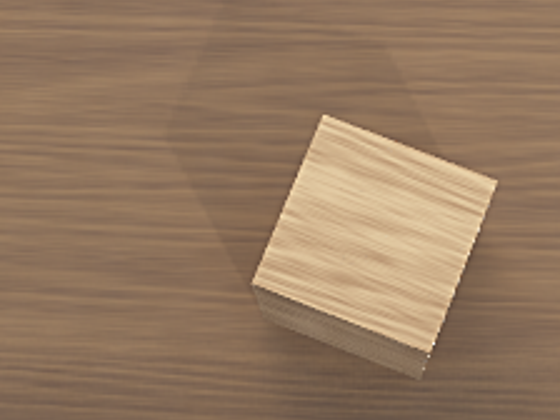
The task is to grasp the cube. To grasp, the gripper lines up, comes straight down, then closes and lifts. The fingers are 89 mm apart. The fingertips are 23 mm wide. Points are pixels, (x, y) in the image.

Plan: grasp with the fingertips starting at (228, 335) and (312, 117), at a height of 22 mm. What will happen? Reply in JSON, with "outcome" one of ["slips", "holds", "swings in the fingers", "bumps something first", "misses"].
{"outcome": "holds"}
